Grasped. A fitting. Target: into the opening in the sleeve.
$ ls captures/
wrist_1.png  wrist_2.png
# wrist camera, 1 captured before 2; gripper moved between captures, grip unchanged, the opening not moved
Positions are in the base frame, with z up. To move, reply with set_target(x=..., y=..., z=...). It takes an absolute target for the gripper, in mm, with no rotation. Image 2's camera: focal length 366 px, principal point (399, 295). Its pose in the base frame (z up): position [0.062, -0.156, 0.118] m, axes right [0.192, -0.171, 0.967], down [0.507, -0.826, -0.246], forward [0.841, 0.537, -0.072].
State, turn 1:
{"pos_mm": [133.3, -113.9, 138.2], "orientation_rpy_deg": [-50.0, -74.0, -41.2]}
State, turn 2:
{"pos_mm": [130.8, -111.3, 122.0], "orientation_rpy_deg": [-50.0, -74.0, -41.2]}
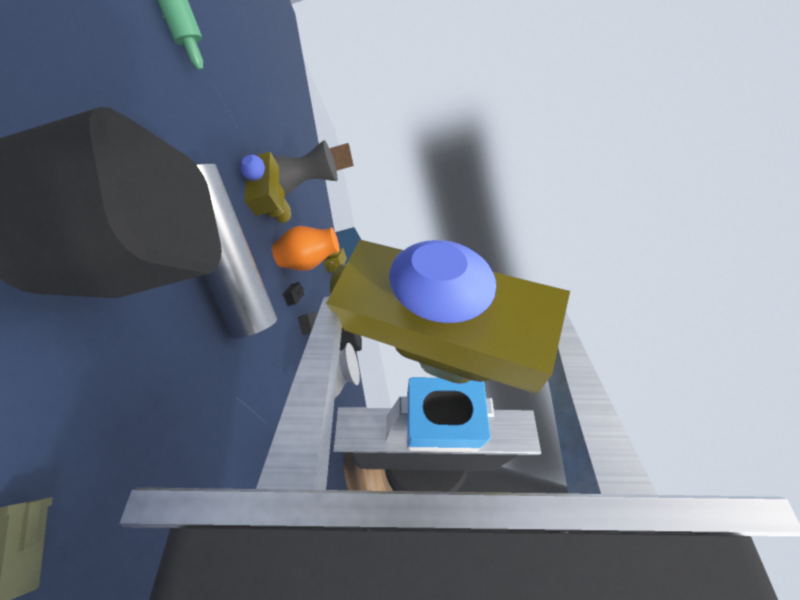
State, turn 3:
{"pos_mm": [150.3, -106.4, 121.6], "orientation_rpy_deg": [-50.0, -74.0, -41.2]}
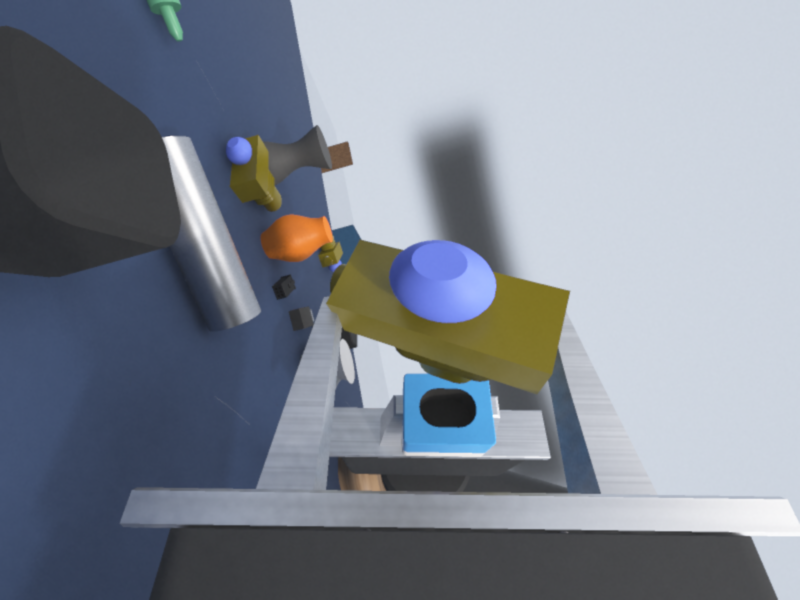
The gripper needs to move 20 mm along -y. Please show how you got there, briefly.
Now at [150.3, -106.4, 121.6]
Move by [0.0, -20.0, 0.0]
x: 150.3 + 0.0 = 150.3
y: -106.4 - 20.0 = -126.4
z: 121.6 + 0.0 = 121.6
So: set_target(x=150.3, y=-126.4, z=121.6)
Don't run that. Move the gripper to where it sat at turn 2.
set_target(x=130.8, y=-111.3, z=122.0)
